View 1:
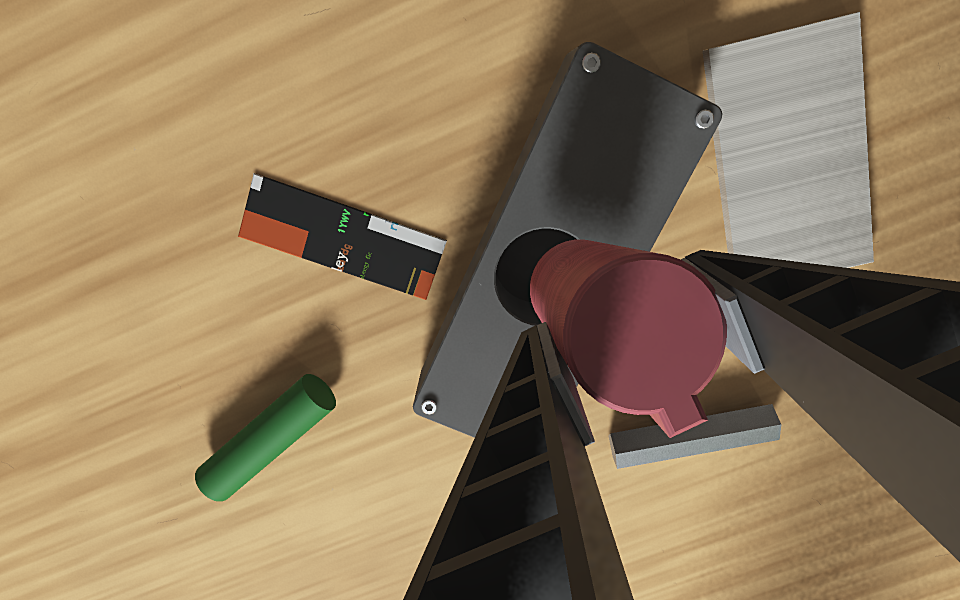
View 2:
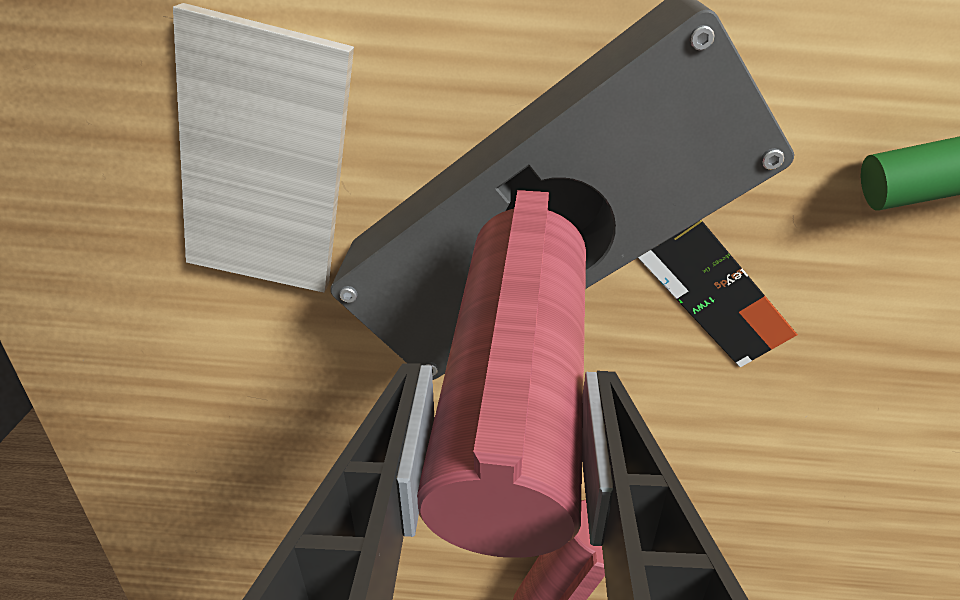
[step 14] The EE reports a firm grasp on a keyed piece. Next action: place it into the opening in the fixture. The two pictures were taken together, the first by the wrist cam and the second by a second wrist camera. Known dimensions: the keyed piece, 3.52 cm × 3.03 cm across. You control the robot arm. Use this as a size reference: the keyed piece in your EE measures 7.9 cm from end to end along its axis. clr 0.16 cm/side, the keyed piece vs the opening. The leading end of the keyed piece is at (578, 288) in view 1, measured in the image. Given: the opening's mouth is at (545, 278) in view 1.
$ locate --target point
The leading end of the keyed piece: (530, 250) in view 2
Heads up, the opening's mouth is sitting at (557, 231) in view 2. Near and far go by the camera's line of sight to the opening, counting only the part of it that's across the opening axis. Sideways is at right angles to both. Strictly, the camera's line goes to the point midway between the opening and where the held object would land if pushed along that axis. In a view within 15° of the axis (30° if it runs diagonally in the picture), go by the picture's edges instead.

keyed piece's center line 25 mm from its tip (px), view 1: (592, 298)
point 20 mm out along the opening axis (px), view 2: (560, 266)
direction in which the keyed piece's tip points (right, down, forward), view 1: [-0.01, -0.12, 0.99]
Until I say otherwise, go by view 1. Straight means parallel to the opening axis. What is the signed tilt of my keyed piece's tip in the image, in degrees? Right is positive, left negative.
-4°
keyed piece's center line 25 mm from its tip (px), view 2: (522, 314)
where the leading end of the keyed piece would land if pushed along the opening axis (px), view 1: (570, 274)
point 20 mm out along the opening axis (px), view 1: (551, 295)
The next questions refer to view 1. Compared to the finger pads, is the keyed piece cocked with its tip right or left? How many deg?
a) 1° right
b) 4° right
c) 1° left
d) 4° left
d
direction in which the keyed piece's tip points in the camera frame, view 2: [0.13, -0.67, 0.73]
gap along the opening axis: 1.69 cm
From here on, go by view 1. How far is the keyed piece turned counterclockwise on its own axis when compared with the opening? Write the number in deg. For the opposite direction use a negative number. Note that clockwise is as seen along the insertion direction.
-39
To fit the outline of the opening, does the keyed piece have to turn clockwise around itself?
no
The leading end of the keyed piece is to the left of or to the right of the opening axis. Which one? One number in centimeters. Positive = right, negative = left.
0.83
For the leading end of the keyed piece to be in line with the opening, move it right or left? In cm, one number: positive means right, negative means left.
-0.83
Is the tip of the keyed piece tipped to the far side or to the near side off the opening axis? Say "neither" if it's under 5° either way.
far side
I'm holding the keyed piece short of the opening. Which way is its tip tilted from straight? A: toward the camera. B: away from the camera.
B
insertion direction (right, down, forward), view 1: [-0.01, -0.29, 0.96]
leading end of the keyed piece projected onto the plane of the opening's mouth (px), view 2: (529, 222)
